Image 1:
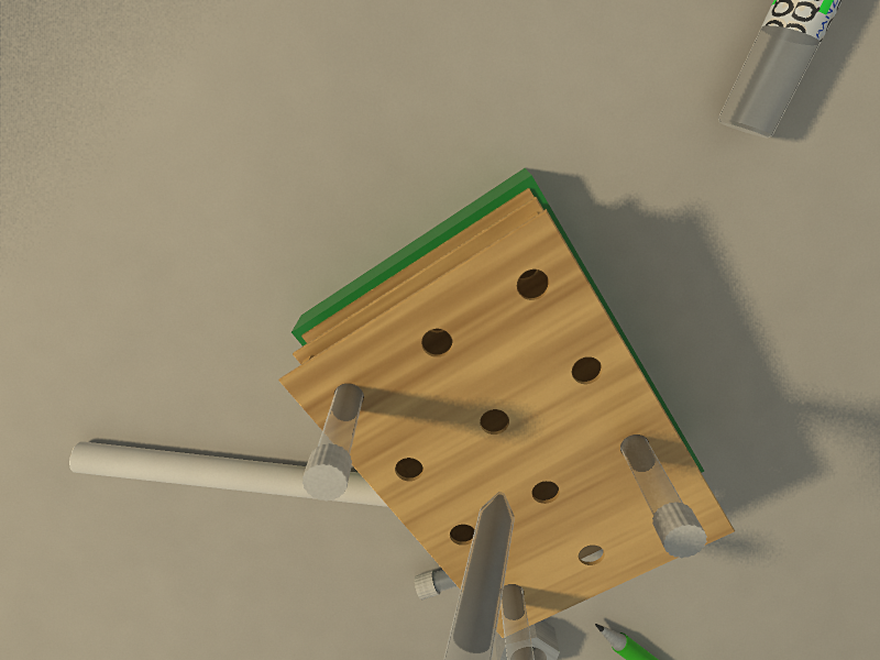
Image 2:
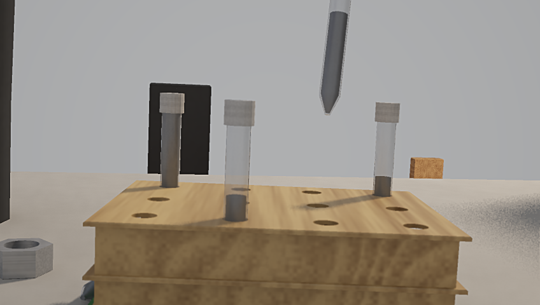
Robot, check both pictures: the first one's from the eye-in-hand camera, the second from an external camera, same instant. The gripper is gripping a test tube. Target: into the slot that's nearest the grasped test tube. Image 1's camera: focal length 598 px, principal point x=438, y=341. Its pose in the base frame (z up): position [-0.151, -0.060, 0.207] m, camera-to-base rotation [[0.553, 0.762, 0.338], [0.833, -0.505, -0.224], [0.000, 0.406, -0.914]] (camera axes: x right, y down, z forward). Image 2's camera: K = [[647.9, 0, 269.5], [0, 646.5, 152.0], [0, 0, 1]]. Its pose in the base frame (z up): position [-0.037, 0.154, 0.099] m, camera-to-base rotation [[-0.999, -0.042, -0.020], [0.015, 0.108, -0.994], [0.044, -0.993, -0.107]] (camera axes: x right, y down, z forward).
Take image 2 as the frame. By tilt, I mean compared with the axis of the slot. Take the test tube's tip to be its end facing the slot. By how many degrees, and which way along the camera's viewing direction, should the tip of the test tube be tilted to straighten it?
12.9° away from the camera

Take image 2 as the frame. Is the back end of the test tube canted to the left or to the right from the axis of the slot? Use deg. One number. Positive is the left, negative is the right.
-3.5

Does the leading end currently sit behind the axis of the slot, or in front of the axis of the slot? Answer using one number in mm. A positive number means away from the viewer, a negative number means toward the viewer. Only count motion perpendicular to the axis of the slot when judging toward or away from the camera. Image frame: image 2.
+0.9

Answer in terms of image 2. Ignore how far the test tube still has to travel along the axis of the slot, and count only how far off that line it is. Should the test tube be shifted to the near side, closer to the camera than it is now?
Yes

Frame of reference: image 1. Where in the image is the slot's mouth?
x=494, y=422

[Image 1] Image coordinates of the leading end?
x=500, y=495

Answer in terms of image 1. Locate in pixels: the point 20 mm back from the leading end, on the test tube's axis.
x=488, y=556

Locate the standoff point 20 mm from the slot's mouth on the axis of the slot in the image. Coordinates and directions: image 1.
x=500, y=460

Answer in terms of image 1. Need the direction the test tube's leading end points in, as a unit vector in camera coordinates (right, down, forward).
[0.23, -0.44, 0.87]

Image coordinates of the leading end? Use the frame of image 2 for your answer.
x=327, y=114

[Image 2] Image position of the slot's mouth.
x=317, y=205

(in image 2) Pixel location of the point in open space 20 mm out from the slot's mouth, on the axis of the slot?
x=320, y=155

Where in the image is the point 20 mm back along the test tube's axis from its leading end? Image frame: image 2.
x=333, y=65

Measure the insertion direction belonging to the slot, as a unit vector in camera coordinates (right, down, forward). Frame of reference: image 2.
[-0.04, 0.99, 0.11]

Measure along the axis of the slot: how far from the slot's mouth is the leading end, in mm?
36.1 mm

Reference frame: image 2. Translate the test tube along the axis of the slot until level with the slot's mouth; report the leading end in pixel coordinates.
x=322, y=205

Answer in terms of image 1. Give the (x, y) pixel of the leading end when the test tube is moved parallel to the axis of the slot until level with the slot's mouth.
x=489, y=418
